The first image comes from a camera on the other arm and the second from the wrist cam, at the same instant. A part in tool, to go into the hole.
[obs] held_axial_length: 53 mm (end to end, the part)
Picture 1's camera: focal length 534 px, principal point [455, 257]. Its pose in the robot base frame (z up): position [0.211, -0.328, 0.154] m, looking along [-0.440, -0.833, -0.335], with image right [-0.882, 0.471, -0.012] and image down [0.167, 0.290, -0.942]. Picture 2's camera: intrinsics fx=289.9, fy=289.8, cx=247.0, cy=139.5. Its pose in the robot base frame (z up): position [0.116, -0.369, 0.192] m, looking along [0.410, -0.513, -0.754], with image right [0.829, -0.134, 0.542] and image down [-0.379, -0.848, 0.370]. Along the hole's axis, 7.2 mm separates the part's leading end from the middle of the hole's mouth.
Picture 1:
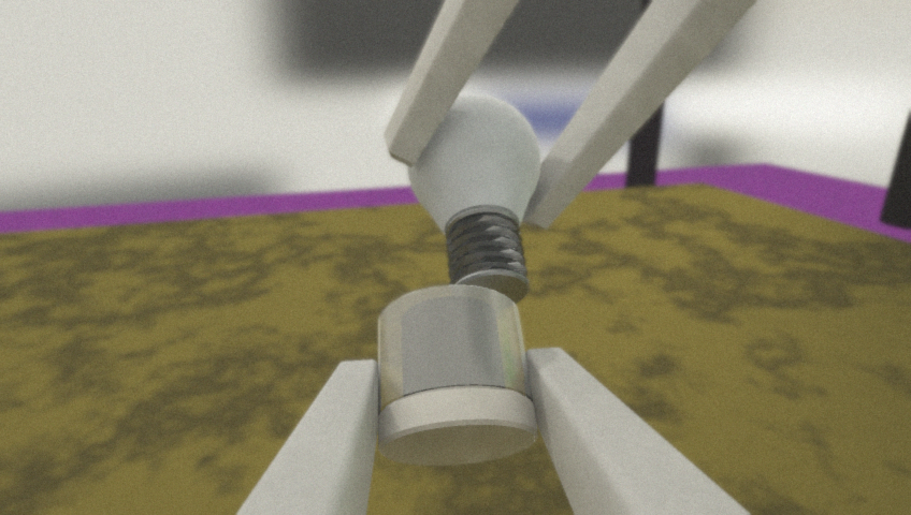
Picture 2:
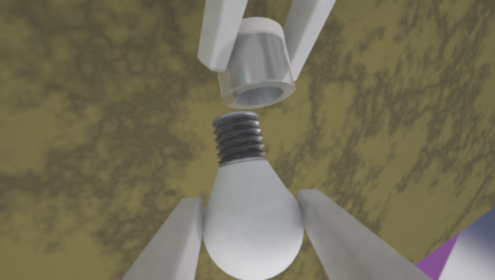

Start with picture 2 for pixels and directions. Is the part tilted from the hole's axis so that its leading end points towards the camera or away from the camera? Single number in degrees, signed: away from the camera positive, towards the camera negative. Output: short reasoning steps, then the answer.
Leading end at [235, 118]
50 mm back along its center line: [259, 267]
If it were straight, that would be at [259, 267]
The difference has a component of 0.0 px towards the camera
At about 0.73 px/mm, that's 0.0 / 0.73 = 0.0 mm
Its back end leans asin(0.0 / 50) = 0° that way
Final answer: 0
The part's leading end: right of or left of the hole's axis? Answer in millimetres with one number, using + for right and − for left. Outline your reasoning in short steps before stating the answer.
Leading end at [235, 118], hole at [258, 96]
Gap along the axis ≈ 7.2 mm
Pushed straight in, it lands at [231, 98]
Its miss has a component of 26.8 px left
Scale that way ≈ 2.76 px/mm
Offset = 26.8 / 2.76 = 9.7 mm
Final answer: -9.7
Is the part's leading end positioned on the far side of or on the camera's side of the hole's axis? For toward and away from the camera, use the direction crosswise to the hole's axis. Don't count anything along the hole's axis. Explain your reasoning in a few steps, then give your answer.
Picture 2: leading end at [235, 118], hole at [258, 96]
Picture 1: leading end at [490, 294], hole at [448, 319]
Let g be the gap along the axis, d the offset away from picture 2's camera, and s the offset to the right in picture 2
s ≈ -9.7 mm
In picture 2 it looks 5.7 mm out along the axis: 0.94 g + 0.34 d + 0.02 s = 5.7
In picture 1 it looks 4.5 mm out along the axis: 0.89 g - 0.34 d + 0.3 s = 4.5
Solving: g = 7.3 mm, d = -2.8 mm
Final answer: camera's side
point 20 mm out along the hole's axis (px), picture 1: [442, 235]
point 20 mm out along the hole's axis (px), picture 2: [268, 149]
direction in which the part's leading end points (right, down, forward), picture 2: [-0.17, -0.96, 0.21]
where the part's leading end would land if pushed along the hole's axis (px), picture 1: [494, 325]
